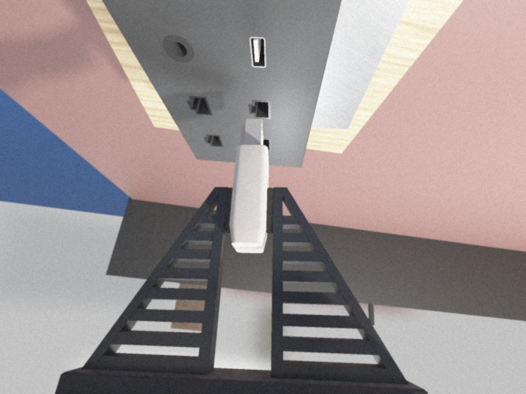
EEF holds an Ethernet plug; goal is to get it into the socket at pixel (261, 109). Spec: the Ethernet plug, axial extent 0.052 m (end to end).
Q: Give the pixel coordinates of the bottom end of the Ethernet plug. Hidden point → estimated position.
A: (255, 128)
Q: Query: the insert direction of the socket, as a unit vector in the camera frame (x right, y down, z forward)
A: [0.11, -0.94, 0.33]
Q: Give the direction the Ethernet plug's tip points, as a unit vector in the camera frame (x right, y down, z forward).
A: [0.03, -0.91, 0.42]
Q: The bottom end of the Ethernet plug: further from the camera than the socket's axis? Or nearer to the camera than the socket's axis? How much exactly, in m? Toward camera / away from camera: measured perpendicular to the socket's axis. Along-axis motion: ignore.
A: Nearer, 0.0143 m
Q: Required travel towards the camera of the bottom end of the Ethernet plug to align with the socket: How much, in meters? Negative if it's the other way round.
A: -0.0143
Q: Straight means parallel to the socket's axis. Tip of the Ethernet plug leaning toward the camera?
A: No
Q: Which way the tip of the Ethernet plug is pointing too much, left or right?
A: It points too much to the left.
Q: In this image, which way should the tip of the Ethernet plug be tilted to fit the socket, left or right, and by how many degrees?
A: Right, 3.7 degrees
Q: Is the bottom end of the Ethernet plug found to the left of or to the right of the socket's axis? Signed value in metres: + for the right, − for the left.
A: -0.0020
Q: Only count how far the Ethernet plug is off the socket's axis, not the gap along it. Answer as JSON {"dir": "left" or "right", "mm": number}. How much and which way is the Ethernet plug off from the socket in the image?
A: {"dir": "left", "mm": 2.0}
